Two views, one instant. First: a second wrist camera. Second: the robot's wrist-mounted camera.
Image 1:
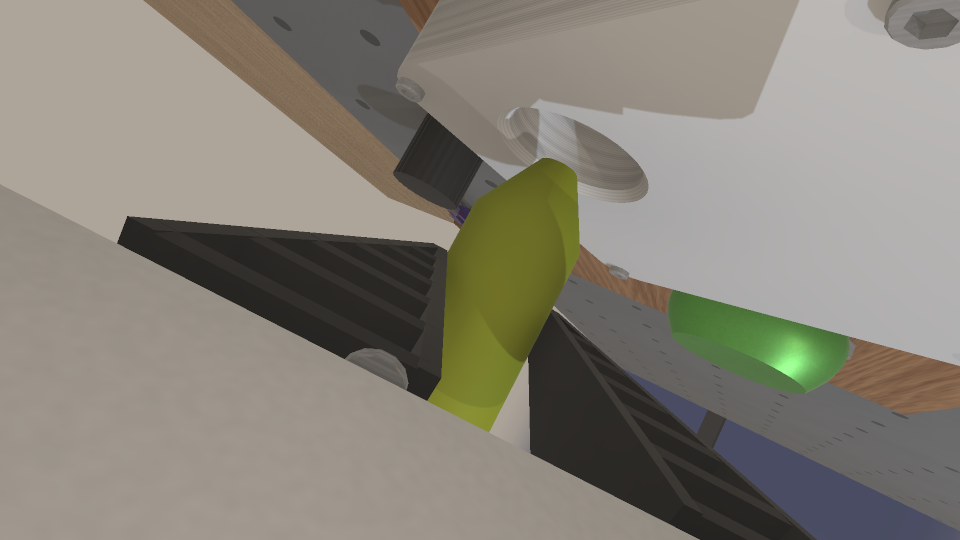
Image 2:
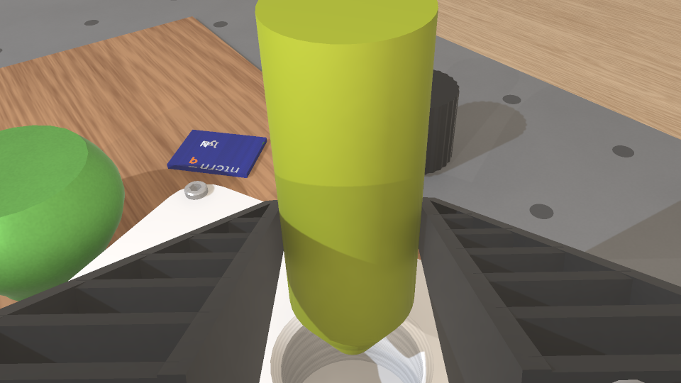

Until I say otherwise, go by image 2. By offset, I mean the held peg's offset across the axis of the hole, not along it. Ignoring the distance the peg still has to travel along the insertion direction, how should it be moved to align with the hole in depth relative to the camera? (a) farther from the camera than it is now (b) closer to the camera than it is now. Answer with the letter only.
b
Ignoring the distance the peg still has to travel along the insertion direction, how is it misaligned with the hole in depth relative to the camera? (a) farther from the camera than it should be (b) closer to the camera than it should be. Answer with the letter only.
a
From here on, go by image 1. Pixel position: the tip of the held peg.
(558, 169)
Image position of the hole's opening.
(569, 159)
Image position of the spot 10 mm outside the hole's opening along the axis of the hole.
(547, 201)
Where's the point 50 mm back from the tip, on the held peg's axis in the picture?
(444, 384)
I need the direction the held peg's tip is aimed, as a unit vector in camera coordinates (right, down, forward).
[0.47, -0.88, 0.12]
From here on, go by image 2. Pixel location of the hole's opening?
(351, 358)
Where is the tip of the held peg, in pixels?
(352, 337)
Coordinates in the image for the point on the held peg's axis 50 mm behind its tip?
(348, 139)
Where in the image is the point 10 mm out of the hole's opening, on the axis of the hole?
(351, 328)
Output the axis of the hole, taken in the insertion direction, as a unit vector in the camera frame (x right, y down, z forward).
[0.02, 0.77, 0.64]
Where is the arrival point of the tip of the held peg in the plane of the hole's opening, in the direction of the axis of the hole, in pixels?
(352, 341)
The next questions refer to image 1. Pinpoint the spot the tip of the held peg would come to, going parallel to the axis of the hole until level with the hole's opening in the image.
(561, 163)
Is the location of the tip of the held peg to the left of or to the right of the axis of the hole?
left
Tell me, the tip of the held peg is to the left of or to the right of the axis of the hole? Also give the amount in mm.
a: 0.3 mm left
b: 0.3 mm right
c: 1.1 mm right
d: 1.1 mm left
d
